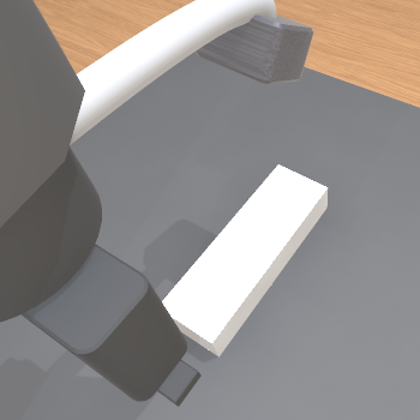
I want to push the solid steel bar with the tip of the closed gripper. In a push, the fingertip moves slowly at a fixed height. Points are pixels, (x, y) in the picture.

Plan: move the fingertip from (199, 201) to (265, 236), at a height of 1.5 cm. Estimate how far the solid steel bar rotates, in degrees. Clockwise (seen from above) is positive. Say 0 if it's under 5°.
21
